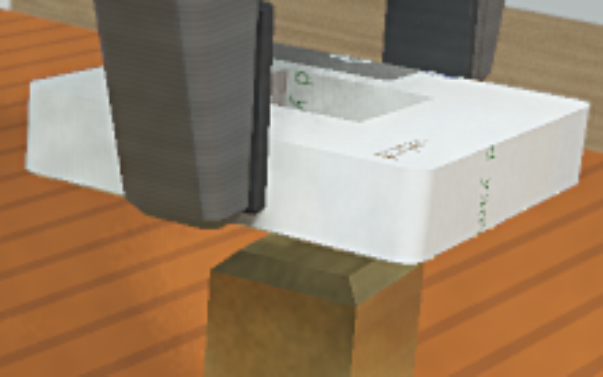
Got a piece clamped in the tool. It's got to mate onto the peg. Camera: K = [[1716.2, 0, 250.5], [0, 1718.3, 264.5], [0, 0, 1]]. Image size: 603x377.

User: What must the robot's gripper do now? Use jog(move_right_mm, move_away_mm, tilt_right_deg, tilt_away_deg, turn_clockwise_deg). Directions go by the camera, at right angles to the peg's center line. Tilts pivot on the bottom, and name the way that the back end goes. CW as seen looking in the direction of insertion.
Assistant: jog(1.3, 0.4, -1, -3, -1)
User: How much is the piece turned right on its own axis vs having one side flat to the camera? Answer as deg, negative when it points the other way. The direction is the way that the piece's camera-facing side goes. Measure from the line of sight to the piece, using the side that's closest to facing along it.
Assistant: -26.9
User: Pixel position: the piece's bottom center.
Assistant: (313, 177)
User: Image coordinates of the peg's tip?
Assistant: (320, 247)
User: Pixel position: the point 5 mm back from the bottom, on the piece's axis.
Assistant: (318, 127)
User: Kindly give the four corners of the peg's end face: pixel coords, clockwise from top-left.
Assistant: (238, 249), (295, 219), (400, 244), (348, 276)
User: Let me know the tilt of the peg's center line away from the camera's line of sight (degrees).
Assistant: 71.0°
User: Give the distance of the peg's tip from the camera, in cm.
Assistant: 17.2 cm
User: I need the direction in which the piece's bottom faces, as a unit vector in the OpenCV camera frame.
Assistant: [-0.09, 0.95, 0.30]
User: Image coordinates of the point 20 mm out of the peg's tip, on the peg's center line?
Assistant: (336, 50)
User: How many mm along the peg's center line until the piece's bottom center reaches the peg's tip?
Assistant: 7.3 mm
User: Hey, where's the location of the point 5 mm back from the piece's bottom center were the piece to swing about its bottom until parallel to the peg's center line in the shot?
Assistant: (316, 128)
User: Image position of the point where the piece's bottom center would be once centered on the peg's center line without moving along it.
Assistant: (326, 177)
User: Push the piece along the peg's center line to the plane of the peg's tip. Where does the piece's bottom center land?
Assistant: (307, 247)
